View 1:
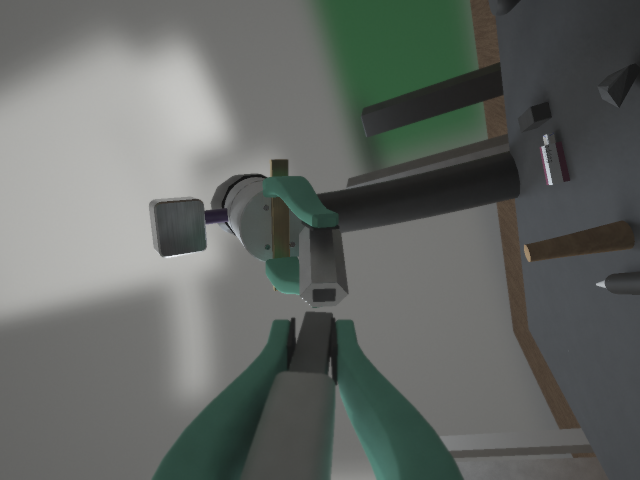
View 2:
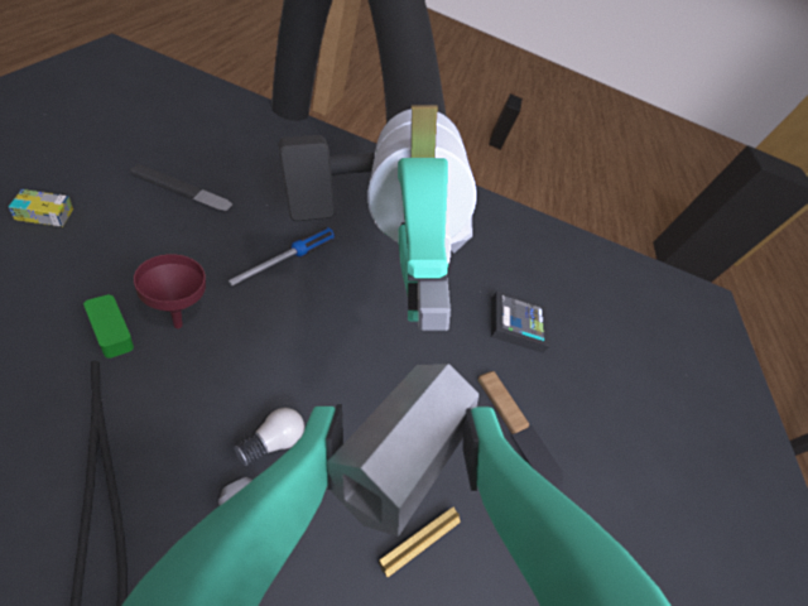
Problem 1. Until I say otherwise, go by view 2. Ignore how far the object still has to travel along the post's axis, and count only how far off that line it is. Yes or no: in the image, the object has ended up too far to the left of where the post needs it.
No
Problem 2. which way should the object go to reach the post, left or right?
left
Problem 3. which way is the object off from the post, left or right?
right
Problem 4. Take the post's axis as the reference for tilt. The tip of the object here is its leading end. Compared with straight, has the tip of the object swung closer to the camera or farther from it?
farther
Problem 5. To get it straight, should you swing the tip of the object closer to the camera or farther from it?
closer
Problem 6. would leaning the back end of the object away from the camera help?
yes
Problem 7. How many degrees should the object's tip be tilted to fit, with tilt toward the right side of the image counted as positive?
-31°
